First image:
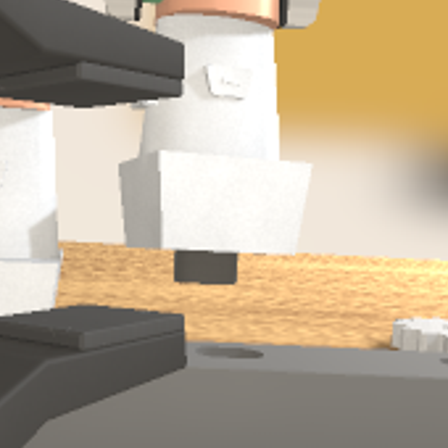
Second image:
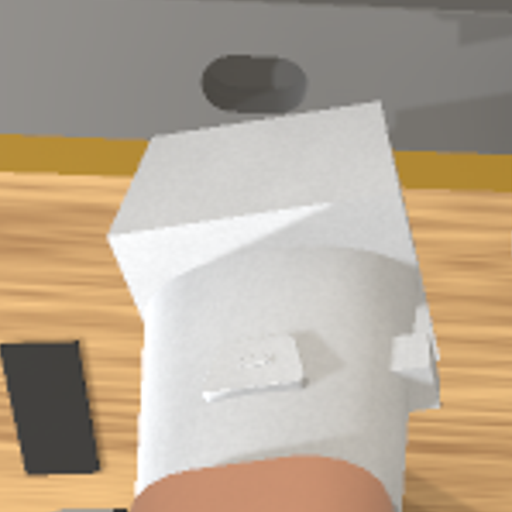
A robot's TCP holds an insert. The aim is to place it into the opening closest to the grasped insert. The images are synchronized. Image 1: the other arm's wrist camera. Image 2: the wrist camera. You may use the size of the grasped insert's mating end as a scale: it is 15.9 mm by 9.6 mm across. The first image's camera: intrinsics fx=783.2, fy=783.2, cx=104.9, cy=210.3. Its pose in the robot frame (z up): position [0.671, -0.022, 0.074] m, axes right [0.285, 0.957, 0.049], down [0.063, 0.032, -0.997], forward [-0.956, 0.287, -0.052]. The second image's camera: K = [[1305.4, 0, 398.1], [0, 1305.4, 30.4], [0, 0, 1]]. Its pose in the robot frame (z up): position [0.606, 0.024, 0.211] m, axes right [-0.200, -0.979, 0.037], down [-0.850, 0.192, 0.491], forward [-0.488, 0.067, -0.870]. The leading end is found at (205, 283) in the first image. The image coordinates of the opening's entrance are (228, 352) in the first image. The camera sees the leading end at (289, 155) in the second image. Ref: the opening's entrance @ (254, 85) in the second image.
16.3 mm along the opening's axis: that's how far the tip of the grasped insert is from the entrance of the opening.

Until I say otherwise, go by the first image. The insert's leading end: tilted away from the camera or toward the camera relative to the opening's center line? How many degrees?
6° toward

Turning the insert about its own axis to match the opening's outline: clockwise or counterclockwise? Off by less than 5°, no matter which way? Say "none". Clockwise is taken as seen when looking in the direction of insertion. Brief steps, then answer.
Across its leading end, its midline runs from (176, 282) to (233, 284)
Matched to the opening, that would run from (174, 282) to (235, 284)
So it's rolled about 15° counterclockwise
=> Clockwise

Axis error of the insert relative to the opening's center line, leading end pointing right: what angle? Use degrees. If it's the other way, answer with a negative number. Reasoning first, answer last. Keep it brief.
Leading end at (205, 283)
50 mm back along its center line: (213, 81)
If it were straight, that would be at (216, 77)
The difference has a component of 3.2 px left
At about 4.12 px/mm, that's 3.2 / 4.12 = 0.8 mm
Its tail end leans asin(0.8 / 50) = 1° that way, so its leading end points right
=> 1

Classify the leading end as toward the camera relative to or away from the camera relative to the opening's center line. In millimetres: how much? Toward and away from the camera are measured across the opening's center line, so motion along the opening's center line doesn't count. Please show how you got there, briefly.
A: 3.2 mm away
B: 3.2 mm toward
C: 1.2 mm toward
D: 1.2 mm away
The first image: leading end at (205, 283), opening at (228, 352)
The second image: leading end at (289, 155), opening at (254, 85)
Let g be the gap along the axis, d the offset away from the first image's camera, and s the offset to the right in the first image
s ≈ -6.6 mm
In the first image it looks 16.1 mm out along the axis: 0.98 g + 0.22 d = 16.1
In the second image it looks 10.1 mm out along the axis: 0.53 g + 0.84 d - 0.08 s = 10.1
Solving: g = 16.2 mm, d = 1.2 mm
=> D

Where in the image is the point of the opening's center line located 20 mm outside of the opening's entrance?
(233, 270)

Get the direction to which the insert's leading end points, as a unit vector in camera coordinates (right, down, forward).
[-0.05, 1.00, -0.05]

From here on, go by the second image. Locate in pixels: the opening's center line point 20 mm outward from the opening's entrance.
(246, 156)

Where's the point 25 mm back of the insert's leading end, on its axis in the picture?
(282, 276)

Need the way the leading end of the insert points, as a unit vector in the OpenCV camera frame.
[-0.03, -0.58, 0.82]

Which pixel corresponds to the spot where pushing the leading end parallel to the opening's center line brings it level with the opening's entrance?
(293, 98)

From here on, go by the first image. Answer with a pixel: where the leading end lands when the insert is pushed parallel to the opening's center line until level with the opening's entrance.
(201, 349)
